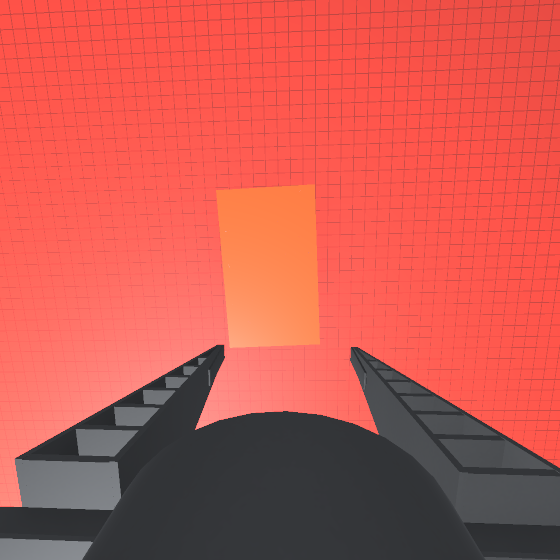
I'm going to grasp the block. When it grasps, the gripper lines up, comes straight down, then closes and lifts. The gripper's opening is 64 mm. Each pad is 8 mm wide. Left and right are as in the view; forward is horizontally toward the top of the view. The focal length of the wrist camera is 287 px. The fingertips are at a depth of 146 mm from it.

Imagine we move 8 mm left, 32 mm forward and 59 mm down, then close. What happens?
It's held firmly, and lifts cleanly.

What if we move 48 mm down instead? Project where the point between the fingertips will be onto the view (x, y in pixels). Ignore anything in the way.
(287, 323)

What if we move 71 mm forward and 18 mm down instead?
(287, 212)

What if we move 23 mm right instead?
(333, 353)

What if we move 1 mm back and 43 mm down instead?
(287, 326)
